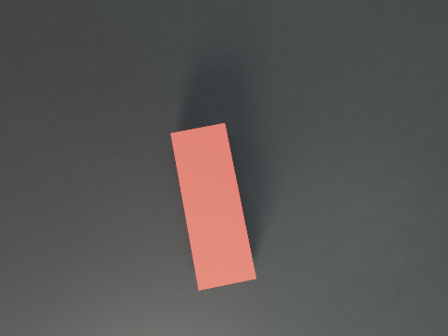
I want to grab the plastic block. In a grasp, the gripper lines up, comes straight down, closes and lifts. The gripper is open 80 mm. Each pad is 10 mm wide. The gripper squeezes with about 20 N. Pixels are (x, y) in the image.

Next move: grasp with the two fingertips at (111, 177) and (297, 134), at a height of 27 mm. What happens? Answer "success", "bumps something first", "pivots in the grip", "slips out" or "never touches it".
never touches it
